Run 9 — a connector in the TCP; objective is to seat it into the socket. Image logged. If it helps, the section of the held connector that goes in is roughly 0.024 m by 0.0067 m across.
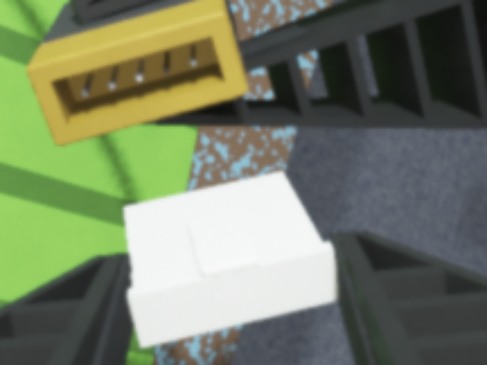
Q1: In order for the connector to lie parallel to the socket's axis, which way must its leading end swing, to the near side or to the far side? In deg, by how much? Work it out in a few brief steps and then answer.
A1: Leading end at (208, 208)
20 mm back along its center line: (226, 265)
If it were straight, that would be at (210, 270)
The difference has a component of 4.8 px to the near side
At about 6.74 px/mm, that's 4.8 / 6.74 = 0.7 mm
Its tail end leans asin(0.7 / 20) = 2° that way, so its leading end points to the far side
Final answer: 2 degrees to the near side
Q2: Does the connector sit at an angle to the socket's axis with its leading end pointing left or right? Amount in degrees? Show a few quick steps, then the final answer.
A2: Leading end at (208, 208)
20 mm back along its center line: (226, 265)
If it were straight, that would be at (210, 270)
The difference has a component of 15.5 px right
At about 7.59 px/mm, that's 15.5 / 7.59 = 2.0 mm
Its tail end leans asin(2.0 / 20) = 6° that way, so its leading end points left
Final answer: 6 degrees left
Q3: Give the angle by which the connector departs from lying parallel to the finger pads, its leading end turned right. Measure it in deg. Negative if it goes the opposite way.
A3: -8
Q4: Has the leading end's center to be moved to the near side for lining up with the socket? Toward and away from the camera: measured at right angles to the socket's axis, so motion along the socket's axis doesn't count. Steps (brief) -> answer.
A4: Leading end at (208, 208), socket at (138, 81)
Gap along the axis ≈ 5.7 mm
Pushed straight in, it lands at (207, 194)
Its miss has a component of 108.7 px to the far side
Scale that way ≈ 6.21 px/mm
Offset = 108.7 / 6.21 = 17.5 mm
Final answer: Yes
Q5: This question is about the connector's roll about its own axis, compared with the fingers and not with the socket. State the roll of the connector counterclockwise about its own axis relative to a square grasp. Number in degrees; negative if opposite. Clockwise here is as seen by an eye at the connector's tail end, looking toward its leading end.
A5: +5
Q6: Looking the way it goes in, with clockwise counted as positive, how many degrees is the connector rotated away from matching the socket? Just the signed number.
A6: +6
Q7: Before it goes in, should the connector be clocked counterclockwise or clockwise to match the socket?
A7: counterclockwise
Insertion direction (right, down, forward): [-0.11, -0.41, 0.91]
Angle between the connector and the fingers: 9 degrees
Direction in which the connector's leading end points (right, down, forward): [-0.21, -0.38, 0.90]
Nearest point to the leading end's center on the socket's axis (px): (136, 92)
